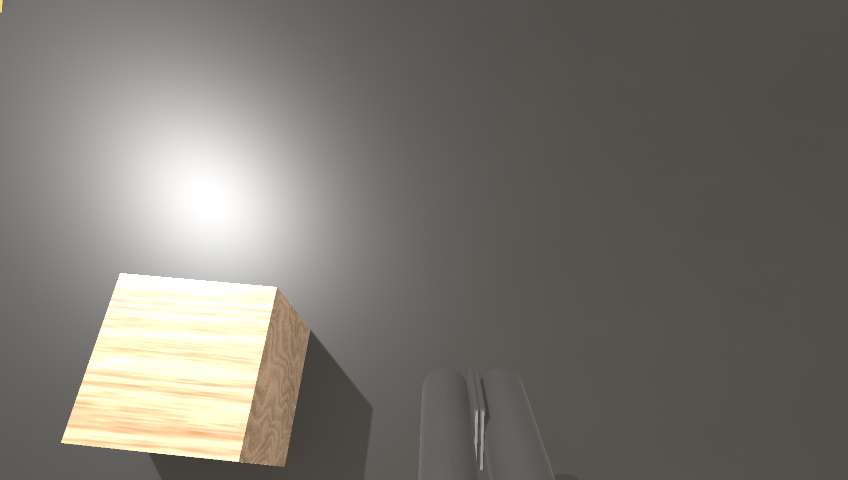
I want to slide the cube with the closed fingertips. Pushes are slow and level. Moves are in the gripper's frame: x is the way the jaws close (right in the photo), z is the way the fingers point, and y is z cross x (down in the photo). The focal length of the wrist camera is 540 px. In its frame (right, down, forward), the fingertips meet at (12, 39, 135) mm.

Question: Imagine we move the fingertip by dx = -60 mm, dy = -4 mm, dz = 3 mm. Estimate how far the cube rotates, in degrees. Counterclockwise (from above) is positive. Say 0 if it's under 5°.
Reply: 0

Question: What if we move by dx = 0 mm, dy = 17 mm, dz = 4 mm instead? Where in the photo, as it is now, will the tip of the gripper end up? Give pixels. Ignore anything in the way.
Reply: (470, 445)
